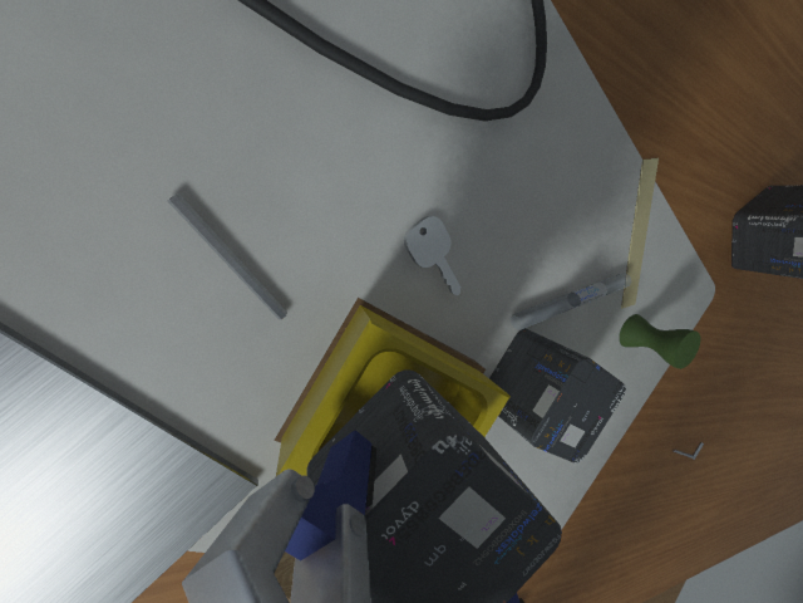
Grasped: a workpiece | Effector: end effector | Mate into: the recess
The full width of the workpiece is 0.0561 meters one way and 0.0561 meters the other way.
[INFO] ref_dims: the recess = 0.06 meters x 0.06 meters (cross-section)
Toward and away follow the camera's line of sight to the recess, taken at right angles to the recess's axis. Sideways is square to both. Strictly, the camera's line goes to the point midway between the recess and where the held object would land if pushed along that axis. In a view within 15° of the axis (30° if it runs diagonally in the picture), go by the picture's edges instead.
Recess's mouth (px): (404,434)
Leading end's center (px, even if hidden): (402,457)
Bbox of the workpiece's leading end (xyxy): [300, 364, 491, 541]
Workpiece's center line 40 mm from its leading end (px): (438,543)
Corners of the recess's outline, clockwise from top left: (381,345), (490,402), (424,511), (308,468)
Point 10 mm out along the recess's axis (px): (410,447)
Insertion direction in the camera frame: [-0.24, -0.19, 0.95]
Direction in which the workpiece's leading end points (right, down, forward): [-0.24, -0.19, 0.95]

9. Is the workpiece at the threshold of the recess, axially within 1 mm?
No
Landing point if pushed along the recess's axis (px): (394,436)

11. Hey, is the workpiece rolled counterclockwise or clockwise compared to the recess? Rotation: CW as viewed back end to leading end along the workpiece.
Clockwise

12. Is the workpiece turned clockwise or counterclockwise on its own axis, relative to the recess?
Clockwise

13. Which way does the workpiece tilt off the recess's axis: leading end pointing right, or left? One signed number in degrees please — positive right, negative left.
0

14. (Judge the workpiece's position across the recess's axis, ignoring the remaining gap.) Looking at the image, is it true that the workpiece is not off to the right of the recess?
Yes
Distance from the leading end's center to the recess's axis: 4.5 mm
